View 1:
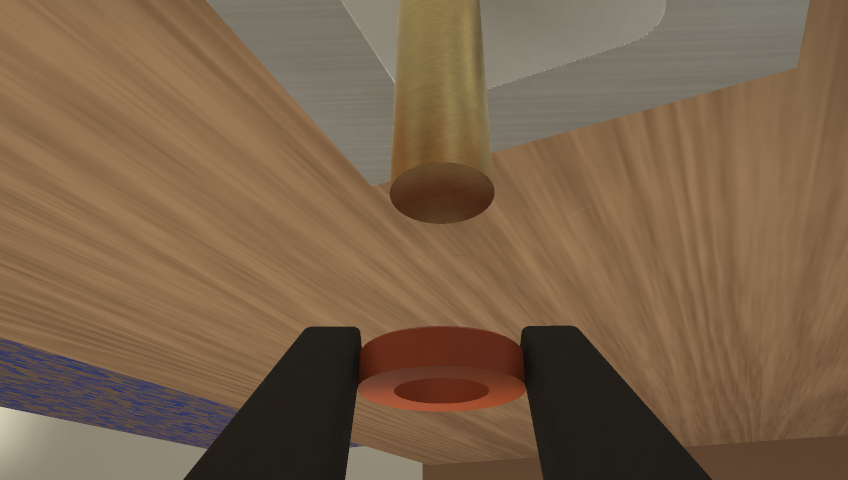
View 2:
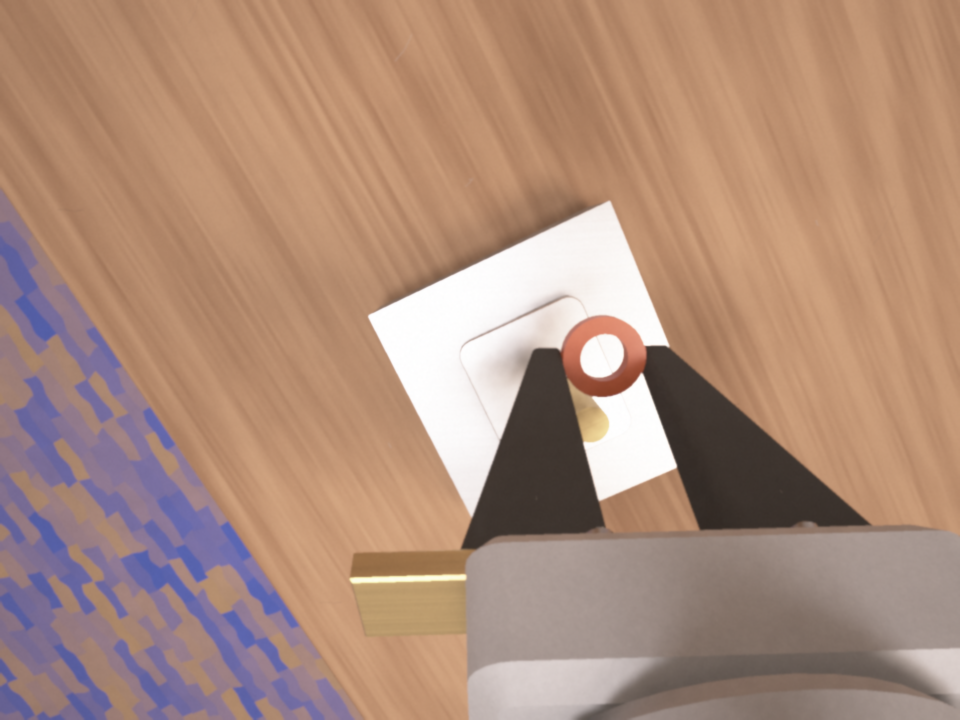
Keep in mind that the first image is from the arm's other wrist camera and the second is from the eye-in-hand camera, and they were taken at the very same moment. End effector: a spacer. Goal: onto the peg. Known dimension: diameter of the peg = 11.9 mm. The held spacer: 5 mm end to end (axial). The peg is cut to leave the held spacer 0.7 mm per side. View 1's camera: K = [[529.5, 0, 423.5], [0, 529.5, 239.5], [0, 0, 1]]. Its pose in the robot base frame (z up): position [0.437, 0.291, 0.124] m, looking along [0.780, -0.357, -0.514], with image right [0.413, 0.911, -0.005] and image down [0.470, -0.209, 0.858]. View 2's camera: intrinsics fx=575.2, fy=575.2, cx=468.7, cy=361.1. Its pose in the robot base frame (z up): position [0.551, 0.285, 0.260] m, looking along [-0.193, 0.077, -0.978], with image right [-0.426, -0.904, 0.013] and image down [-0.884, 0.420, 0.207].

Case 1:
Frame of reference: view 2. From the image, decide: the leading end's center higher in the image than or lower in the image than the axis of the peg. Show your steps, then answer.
Leading end at (600, 354), peg at (591, 425)
Gap along the axis ≈ 10.3 mm
Pushed straight on, it lands at (592, 347)
Its miss has a component of 77.5 px up in the image
Scale that way ≈ 3.14 px/mm
Offset = 77.5 / 3.14 = 24.7 mm
=> higher

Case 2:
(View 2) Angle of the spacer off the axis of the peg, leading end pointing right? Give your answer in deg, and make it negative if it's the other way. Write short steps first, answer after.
Leading end at (600, 354)
10 mm back along its center line: (608, 361)
If it were straight, that would be at (608, 361)
The difference has a component of 0.0 px right
At about 3.7 px/mm, that's 0.0 / 3.7 = 0.0 mm
Its rear end leans asin(0.0 / 10) = 0° that way
=> 0
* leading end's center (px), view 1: (441, 355)
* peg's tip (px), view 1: (442, 195)
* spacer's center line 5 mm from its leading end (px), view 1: (441, 390)
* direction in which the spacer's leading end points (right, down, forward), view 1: [0.00, -0.86, 0.51]
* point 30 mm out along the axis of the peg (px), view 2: (616, 461)
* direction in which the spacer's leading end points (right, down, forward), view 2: [-0.01, -0.21, 0.98]
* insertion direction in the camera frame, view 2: [-0.01, -0.21, 0.98]
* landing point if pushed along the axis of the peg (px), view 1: (440, 290)
